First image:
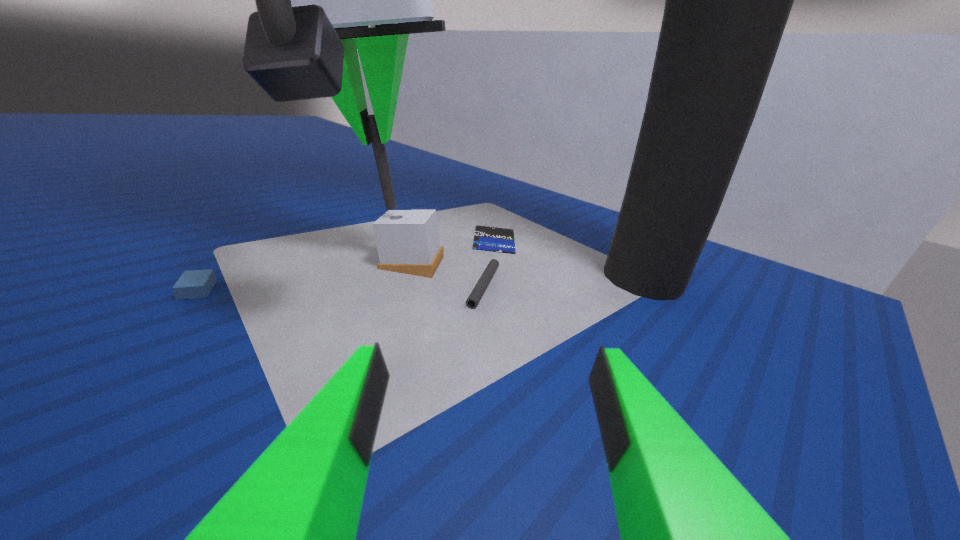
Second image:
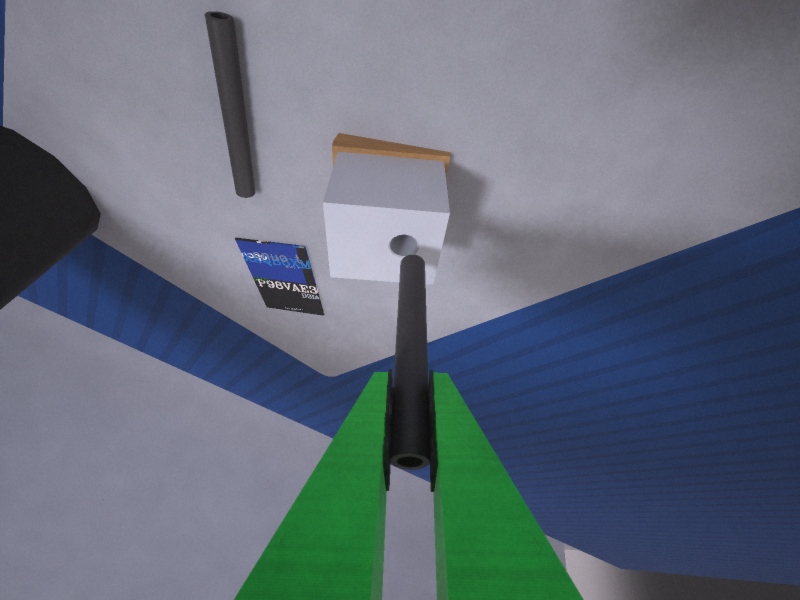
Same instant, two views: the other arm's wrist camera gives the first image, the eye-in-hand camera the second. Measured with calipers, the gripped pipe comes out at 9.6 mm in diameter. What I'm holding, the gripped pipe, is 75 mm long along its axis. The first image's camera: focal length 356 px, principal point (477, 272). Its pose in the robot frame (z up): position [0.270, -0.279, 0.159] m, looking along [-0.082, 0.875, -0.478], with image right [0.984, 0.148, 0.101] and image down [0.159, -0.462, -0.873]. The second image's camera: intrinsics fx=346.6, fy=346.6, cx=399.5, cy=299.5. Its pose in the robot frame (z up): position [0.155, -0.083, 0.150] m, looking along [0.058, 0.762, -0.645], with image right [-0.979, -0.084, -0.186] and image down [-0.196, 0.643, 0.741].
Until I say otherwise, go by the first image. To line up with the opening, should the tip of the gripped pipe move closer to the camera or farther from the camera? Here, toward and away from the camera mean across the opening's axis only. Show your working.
The first image: tip at (391, 207), opening at (396, 217)
The second image: tip at (412, 264), opening at (403, 246)
Let g be the gap along the axis, d the offset away from the first image's camera, and s the offset to the right in the first image
s ≈ -2.8 mm
In the first image it looks 8.8 mm out along the axis: 0.96 g + 0.3 d = 8.8
In the second image it looks 6.9 mm out along the axis: 0.66 g + 0.71 d + 0.25 s = 6.9
Solving: g = 8.2 mm, d = 3.1 mm
So: closer
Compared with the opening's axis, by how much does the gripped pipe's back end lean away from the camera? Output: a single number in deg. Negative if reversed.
-7
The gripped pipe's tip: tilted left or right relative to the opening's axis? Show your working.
Tip at (391, 207)
50 mm back along its center line: (379, 149)
If it were straight, that would be at (380, 148)
The difference has a component of 1.7 px left
At about 1.27 px/mm, that's 1.7 / 1.27 = 1.3 mm
Its back end leans asin(1.3 / 50) = 1° that way, so its tip points right
So: right
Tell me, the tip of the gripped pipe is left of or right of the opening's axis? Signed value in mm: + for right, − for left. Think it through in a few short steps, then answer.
Tip at (391, 207), opening at (396, 217)
Gap along the axis ≈ 8.3 mm
Pushed straight in, it lands at (392, 216)
Its miss has a component of 3.2 px left
Scale that way ≈ 1.15 px/mm
Offset = 3.2 / 1.15 = 2.8 mm
So: -2.8
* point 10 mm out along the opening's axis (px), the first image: (394, 206)
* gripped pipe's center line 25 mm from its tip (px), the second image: (412, 309)
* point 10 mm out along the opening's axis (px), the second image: (403, 263)
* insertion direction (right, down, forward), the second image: [0.02, -0.76, 0.65]
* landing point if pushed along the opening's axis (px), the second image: (412, 250)
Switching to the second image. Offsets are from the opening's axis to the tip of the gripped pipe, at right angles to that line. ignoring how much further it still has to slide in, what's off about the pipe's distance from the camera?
it's too far
